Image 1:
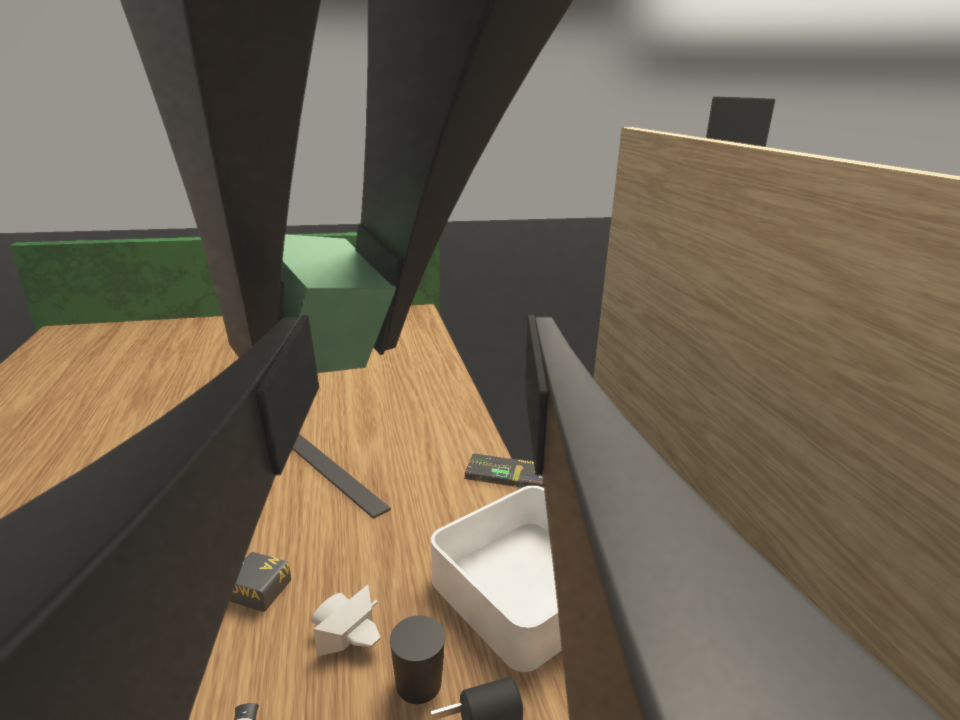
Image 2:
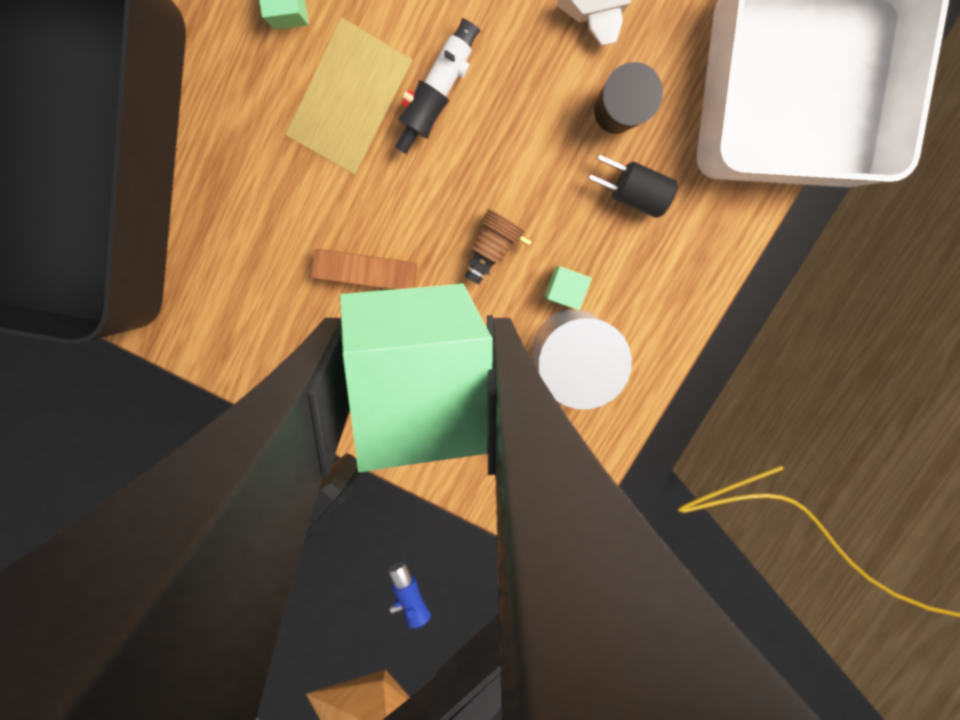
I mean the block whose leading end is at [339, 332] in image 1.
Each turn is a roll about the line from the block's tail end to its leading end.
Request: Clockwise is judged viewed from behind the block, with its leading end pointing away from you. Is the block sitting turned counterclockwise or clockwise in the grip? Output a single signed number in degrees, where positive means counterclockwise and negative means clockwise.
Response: 13
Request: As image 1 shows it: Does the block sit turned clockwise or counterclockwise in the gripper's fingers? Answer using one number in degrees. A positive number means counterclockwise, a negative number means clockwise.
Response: -13
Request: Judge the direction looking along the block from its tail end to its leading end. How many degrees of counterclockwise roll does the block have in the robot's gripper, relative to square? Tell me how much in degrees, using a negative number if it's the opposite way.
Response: 13
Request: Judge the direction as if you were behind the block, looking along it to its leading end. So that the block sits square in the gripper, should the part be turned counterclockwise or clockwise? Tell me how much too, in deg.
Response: clockwise, 13 deg
